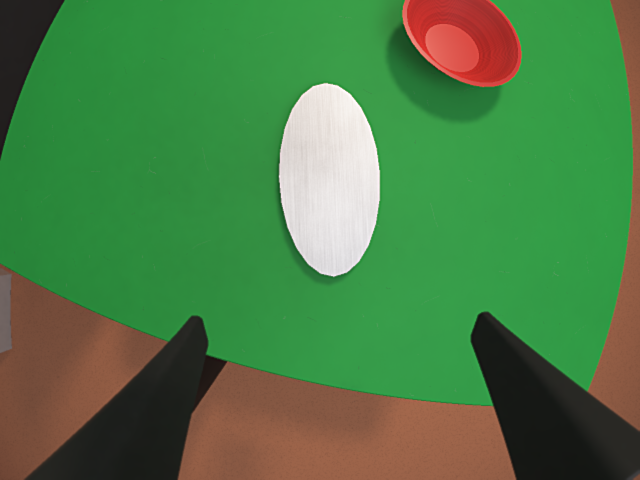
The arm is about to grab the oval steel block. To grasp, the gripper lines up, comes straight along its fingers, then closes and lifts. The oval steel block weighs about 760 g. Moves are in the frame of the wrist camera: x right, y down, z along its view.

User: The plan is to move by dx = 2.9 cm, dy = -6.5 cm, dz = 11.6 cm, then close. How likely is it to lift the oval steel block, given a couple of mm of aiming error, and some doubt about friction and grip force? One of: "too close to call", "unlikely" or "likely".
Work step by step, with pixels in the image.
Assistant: Open fingertips: (303, 191) and (437, 194)
Their height above the table: 1.2 cm
Way in: a finger hits the oval steel block at (301, 201).
Answer: unlikely
